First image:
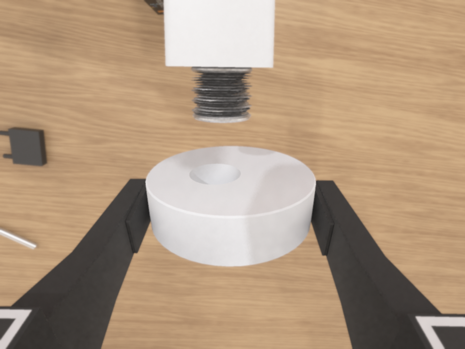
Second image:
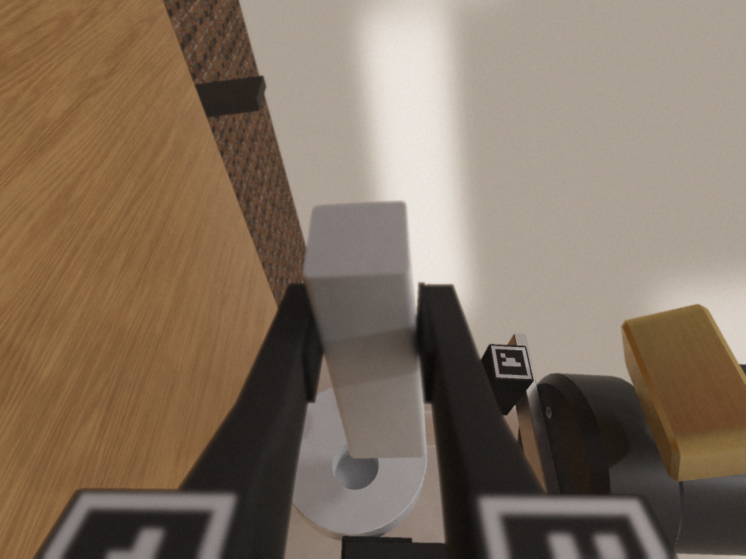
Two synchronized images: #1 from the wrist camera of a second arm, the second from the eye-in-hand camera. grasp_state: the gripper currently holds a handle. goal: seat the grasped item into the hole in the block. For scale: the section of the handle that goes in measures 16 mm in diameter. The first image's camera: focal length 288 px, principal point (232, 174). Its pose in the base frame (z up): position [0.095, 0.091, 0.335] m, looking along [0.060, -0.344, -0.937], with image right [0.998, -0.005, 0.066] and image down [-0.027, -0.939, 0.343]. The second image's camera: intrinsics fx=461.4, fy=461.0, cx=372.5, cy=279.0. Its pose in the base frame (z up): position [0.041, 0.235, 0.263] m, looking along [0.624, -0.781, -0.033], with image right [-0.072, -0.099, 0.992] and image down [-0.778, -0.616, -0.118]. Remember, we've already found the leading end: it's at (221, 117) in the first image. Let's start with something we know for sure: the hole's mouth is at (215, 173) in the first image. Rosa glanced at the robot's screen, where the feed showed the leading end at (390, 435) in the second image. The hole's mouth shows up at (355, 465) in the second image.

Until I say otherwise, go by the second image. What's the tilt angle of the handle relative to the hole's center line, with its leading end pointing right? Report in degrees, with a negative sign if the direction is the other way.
+3
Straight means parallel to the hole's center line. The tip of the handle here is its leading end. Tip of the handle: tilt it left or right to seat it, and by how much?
Left by 3°
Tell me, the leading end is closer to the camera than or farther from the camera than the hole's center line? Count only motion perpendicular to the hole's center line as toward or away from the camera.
Farther
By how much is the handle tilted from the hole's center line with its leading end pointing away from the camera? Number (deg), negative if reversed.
-1
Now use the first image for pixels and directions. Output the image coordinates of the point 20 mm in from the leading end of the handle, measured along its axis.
(221, 34)
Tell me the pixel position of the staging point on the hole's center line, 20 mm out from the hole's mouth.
(213, 114)
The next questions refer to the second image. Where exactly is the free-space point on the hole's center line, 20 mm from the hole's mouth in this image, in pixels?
(352, 446)
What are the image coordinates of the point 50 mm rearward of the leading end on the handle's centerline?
(378, 363)
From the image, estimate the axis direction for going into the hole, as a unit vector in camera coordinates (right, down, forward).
[0.03, 0.62, 0.78]
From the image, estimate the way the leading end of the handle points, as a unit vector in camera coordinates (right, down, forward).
[0.09, 0.63, 0.77]
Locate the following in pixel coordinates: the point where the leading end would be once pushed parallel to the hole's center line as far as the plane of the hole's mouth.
(390, 456)
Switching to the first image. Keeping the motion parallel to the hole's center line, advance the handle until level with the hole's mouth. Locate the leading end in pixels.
(222, 191)
